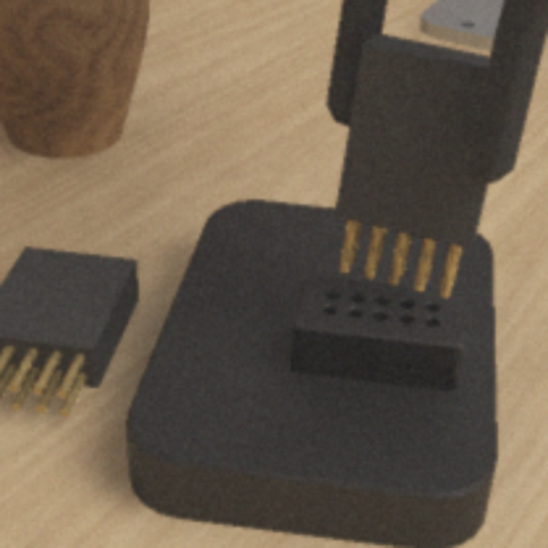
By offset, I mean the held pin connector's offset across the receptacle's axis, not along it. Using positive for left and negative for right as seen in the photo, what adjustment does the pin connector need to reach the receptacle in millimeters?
+1.5 mm

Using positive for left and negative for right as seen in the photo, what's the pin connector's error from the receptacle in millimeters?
-1.5 mm

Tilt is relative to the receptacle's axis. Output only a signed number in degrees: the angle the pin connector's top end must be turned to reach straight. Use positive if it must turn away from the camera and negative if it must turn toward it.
-11.3

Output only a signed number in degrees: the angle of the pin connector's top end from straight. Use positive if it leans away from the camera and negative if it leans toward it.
11.3

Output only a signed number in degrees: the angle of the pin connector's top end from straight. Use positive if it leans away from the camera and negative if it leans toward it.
11.3

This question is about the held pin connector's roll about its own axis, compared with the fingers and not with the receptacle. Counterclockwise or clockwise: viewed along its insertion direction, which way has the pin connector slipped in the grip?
It has slipped counterclockwise in the grip.

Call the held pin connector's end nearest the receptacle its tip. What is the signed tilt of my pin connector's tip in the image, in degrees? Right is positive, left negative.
-4.4°

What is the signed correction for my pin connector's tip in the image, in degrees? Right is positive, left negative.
4.4°

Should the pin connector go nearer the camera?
Yes

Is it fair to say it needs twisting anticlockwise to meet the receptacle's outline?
Yes

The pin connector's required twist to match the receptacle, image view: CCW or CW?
CCW

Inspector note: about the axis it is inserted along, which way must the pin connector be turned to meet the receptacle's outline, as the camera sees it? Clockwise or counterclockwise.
counterclockwise
